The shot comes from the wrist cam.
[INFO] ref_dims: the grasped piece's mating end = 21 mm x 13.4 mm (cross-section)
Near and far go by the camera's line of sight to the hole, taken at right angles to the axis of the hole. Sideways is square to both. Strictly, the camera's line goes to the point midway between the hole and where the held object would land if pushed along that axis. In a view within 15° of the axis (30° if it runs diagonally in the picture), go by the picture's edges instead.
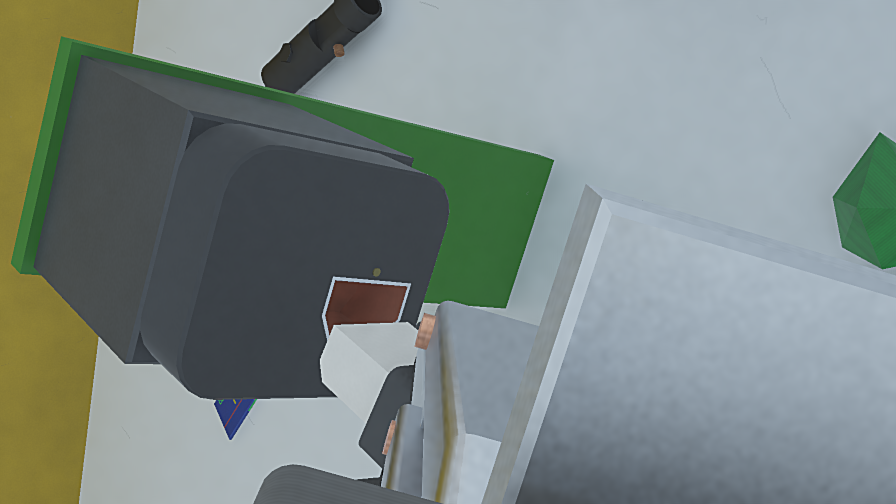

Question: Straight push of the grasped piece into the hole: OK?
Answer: Not yet. Tilt the grasped piece's back end 5 degrees toward the top of the picture and 10 degrees to the near side, pivoting on its tip. Shift the grasped piece 7.5 mm toward the top of the picture and 14.3 mm to the far side. Then slide it straight in.
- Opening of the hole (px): [364, 311]
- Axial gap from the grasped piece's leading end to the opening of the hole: 21.0 mm
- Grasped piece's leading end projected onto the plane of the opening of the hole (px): [305, 312]
